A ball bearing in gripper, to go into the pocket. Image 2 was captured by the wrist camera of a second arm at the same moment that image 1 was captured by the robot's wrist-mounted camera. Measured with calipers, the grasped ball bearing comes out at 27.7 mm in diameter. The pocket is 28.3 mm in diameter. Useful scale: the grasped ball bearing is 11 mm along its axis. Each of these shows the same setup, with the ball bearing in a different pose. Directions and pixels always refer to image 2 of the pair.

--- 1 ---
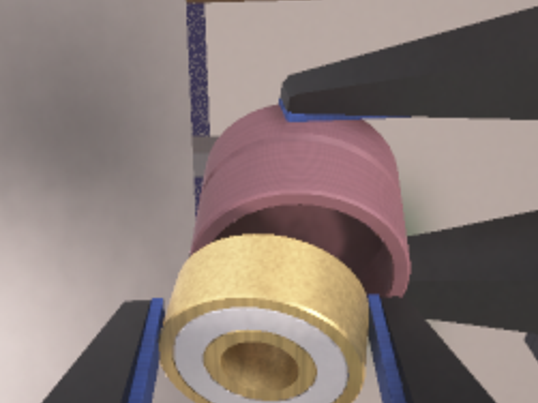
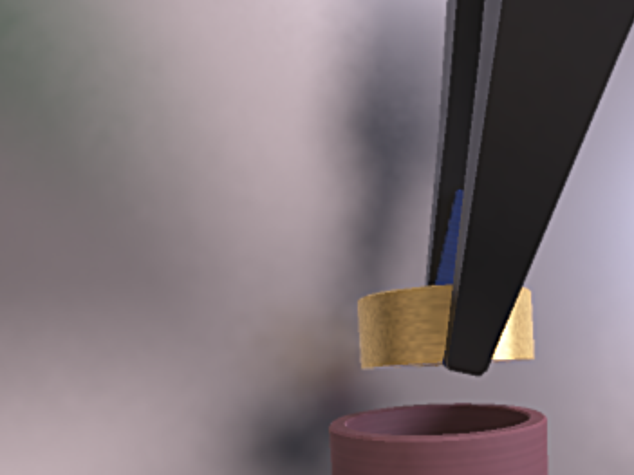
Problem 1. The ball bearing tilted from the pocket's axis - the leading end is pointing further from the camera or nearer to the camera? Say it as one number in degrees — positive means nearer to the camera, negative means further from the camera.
6
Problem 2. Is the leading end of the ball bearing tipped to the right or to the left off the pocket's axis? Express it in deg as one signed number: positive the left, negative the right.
-1
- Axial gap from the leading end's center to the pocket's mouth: 8.0 mm

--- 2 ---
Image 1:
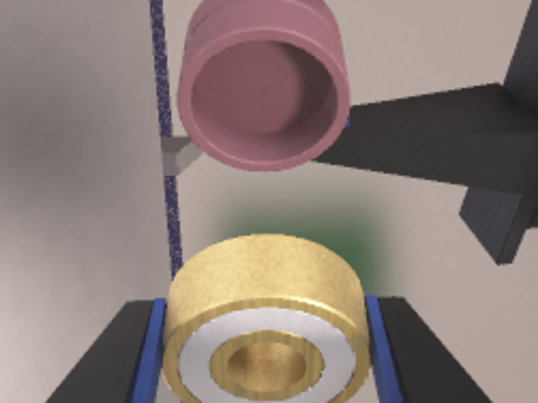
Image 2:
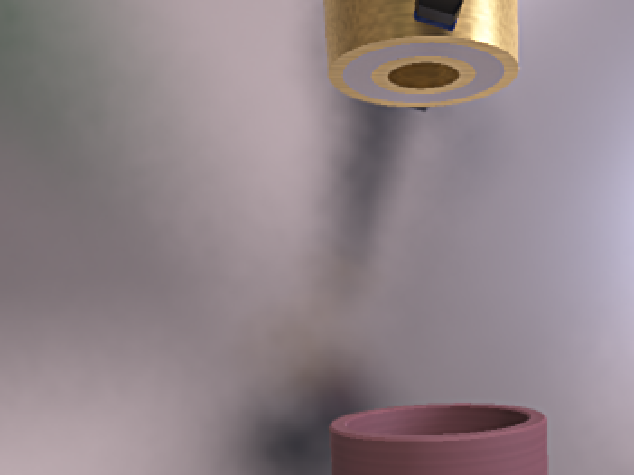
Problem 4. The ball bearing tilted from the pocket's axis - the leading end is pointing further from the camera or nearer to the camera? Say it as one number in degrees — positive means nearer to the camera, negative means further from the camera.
0
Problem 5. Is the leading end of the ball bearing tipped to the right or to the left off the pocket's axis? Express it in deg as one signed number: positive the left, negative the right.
0
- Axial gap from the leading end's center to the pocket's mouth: 50.5 mm
